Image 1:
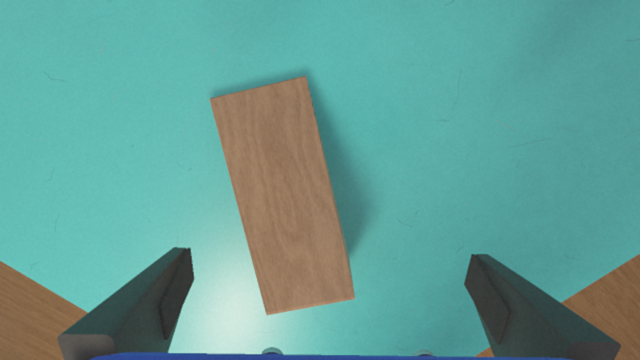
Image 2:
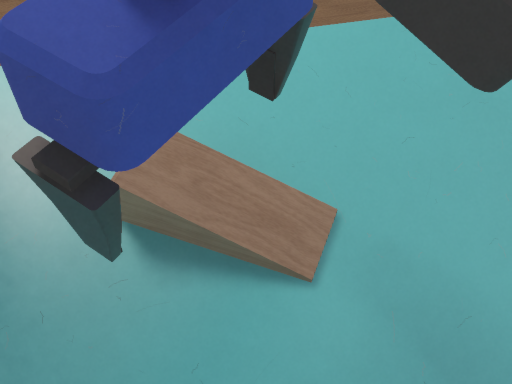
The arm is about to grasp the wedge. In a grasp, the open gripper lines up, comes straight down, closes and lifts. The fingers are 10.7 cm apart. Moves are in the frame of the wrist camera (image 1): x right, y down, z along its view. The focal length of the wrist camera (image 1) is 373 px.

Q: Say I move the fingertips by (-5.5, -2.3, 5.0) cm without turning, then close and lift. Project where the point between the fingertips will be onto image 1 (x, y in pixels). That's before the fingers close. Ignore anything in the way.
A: (224, 200)

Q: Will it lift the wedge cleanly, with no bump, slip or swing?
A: No

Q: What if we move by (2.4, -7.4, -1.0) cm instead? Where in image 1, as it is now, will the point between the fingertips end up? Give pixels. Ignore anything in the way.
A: (397, 68)

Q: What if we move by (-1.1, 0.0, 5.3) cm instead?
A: (307, 243)

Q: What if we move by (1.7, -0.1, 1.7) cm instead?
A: (370, 254)
